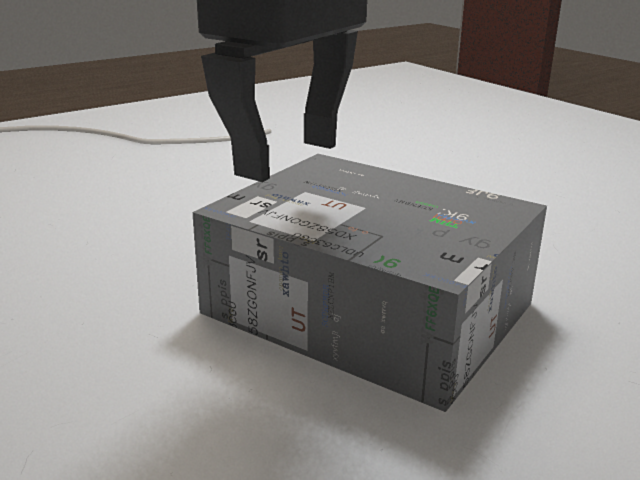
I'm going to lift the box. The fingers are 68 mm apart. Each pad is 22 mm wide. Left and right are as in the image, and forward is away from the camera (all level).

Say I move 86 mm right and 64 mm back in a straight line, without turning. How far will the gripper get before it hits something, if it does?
All the way
